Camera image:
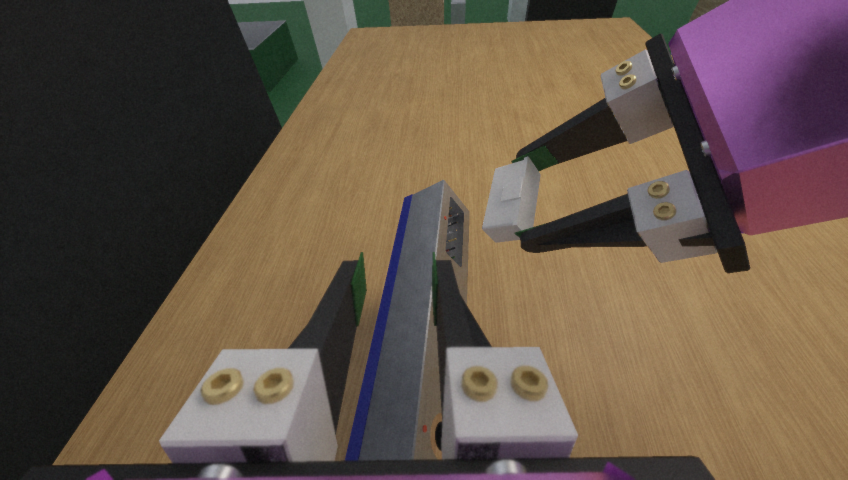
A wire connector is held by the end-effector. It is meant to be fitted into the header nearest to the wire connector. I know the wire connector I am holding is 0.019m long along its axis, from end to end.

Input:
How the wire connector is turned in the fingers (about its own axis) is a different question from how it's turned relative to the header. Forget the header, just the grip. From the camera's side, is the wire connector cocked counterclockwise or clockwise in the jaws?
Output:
clockwise
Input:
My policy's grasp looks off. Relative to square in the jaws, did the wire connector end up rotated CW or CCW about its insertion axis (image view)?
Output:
CW
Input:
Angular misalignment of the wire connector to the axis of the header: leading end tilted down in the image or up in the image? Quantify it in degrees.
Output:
9° up
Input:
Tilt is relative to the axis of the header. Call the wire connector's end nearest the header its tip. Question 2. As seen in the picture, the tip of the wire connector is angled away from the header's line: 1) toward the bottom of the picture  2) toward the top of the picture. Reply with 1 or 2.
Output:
2
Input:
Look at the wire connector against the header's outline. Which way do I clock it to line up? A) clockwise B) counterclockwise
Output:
A
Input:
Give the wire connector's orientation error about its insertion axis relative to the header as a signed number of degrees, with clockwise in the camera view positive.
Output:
-5°
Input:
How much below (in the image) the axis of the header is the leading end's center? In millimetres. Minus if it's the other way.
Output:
-4.7
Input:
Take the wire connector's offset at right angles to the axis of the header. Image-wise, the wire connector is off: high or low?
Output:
High
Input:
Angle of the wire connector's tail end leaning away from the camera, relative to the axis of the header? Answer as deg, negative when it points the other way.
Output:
-13
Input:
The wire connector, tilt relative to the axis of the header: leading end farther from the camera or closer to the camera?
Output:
Farther
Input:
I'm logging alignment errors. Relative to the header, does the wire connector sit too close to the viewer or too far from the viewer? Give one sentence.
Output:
It sits too far from the viewer.
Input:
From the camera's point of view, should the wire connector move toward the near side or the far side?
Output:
Toward the near side.
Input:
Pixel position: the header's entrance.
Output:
(455, 230)
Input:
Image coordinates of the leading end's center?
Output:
(495, 204)
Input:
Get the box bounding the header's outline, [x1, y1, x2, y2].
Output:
[445, 195, 464, 268]
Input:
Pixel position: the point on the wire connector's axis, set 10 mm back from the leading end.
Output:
(513, 201)
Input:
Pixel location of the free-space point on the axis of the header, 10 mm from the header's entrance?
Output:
(472, 223)
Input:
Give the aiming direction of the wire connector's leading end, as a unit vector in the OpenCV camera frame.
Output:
[-0.73, 0.11, 0.68]
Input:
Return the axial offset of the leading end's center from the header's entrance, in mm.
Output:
20.6
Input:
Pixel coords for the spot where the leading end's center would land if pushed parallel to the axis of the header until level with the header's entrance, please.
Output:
(461, 218)
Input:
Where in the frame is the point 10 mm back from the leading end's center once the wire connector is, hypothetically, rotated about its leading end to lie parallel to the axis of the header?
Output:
(513, 197)
